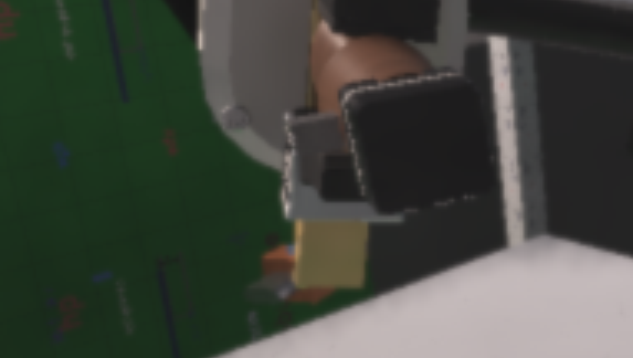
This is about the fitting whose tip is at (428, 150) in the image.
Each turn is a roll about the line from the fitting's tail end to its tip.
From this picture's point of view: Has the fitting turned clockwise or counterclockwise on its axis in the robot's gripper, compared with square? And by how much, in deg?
Counterclockwise, 15°
